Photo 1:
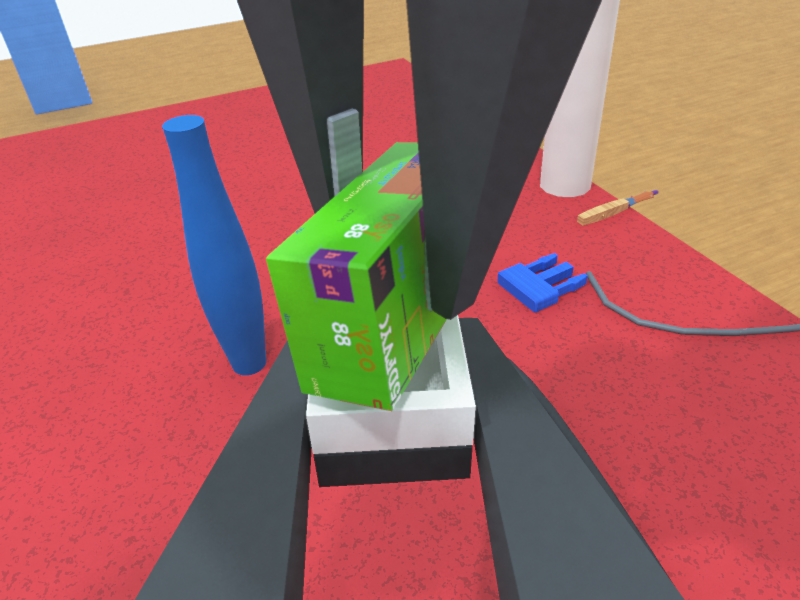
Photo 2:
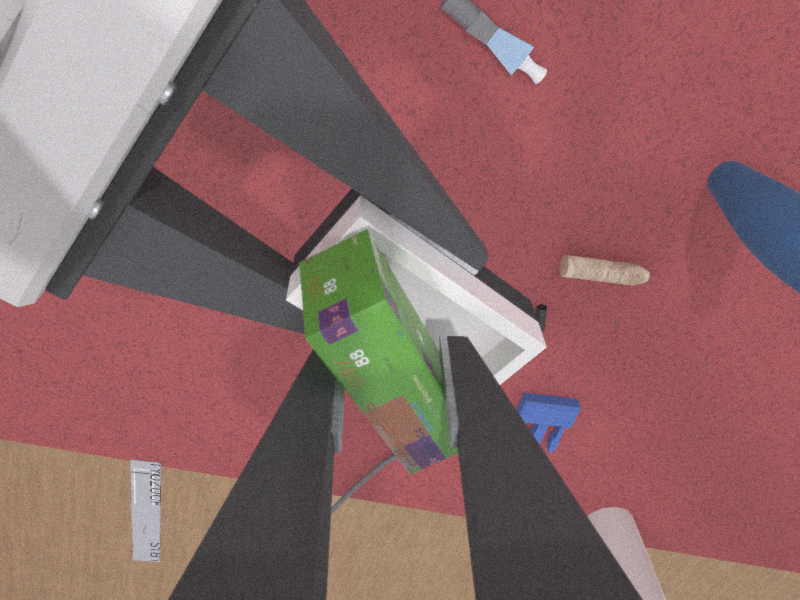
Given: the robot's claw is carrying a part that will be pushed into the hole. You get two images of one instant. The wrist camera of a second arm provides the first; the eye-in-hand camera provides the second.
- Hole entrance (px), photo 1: [385, 299]
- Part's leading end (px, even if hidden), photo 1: [402, 321]
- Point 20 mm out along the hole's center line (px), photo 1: [381, 225]
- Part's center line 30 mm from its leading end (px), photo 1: [384, 192]
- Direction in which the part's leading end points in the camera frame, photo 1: [0.12, 0.84, 0.53]
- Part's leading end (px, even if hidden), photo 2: [380, 319]
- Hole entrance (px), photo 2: [421, 325]
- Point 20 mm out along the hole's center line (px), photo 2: [425, 375]
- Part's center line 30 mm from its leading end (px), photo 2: [399, 398]
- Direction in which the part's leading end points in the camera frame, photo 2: [-0.17, -0.59, 0.79]
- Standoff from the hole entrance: 2.9 mm
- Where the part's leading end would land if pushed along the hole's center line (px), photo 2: [380, 312]
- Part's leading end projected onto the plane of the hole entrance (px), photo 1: [402, 331]

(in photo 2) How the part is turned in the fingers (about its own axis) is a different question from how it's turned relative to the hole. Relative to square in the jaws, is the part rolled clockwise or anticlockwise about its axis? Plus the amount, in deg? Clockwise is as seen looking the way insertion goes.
Anticlockwise, 24°

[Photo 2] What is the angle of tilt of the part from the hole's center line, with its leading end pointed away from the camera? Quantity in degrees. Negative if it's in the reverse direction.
0

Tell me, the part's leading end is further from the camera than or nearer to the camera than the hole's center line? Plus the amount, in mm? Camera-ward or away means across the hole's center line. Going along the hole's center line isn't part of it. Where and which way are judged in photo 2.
Nearer, 5.2 mm

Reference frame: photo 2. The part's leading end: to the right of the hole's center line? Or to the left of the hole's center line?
Left

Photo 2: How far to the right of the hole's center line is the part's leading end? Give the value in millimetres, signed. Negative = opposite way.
-10.9

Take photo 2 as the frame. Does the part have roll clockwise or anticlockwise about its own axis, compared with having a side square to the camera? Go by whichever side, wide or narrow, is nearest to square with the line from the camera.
Anticlockwise

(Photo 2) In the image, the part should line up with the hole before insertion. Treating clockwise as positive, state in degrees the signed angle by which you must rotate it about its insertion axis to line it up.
-25°

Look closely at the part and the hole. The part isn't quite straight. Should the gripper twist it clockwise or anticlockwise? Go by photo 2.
anticlockwise

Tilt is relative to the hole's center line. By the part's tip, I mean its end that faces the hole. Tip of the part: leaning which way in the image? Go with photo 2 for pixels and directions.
Left
